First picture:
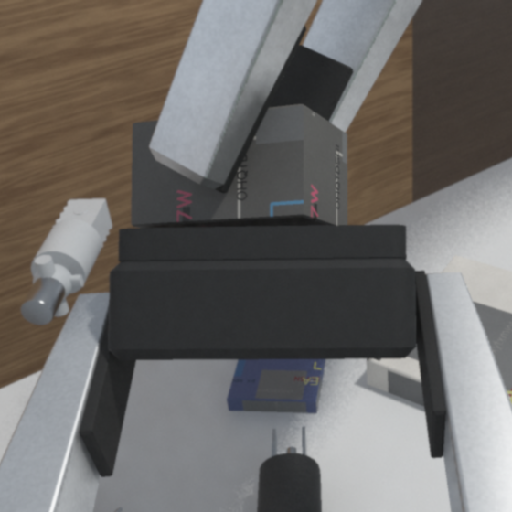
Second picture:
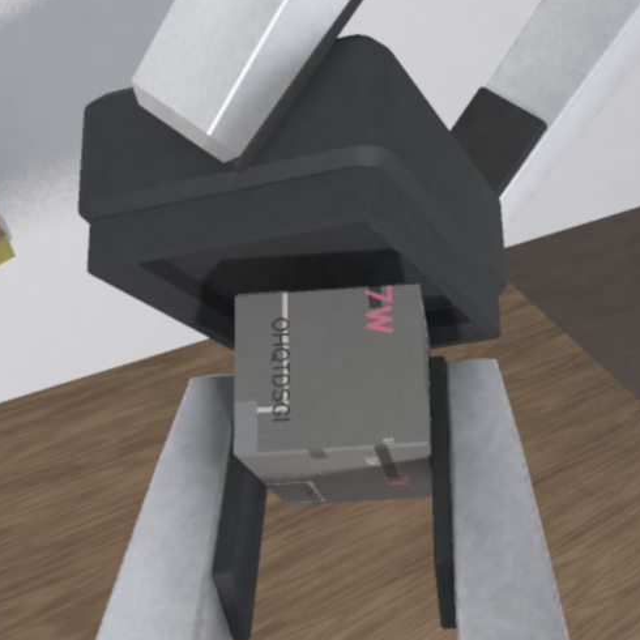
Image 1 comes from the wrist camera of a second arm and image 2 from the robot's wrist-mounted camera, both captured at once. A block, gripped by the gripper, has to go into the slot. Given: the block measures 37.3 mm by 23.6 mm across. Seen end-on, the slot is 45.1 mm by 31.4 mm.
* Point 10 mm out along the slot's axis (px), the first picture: [275, 190]
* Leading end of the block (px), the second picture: [344, 331]
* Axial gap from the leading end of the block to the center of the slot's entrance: 2.0 mm
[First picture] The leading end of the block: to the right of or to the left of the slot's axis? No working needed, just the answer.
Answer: Left
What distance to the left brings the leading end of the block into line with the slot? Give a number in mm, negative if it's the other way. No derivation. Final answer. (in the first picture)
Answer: -6.7
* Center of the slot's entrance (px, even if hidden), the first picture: [275, 238]
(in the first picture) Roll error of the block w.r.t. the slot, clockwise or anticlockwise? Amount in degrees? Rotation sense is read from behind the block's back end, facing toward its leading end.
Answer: Clockwise, 17 degrees
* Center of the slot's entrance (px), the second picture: [316, 306]
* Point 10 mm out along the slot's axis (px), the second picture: [317, 376]
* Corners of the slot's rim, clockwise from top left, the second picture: [125, 272], [357, 229], [472, 334], [286, 363]
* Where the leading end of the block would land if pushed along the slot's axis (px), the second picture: [344, 318]
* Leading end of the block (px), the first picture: [242, 228]
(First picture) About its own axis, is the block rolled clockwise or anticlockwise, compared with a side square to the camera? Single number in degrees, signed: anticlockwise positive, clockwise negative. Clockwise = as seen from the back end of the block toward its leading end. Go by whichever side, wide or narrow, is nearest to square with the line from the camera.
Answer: -28
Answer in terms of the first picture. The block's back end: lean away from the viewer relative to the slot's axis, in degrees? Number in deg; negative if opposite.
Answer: 0
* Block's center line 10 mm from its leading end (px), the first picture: [242, 180]
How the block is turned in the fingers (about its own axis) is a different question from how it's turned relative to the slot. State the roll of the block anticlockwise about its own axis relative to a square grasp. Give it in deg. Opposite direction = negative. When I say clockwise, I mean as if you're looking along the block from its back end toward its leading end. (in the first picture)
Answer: 0
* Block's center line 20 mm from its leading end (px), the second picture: [348, 470]
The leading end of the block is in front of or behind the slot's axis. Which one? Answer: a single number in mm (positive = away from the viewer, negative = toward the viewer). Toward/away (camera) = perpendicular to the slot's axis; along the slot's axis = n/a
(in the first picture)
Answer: -0.3
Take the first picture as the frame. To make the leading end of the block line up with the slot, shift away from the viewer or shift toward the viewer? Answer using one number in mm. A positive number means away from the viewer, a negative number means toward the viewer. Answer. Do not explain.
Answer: 0.3
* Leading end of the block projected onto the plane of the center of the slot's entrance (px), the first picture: [242, 238]
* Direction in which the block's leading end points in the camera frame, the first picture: [0.01, 1.00, -0.08]
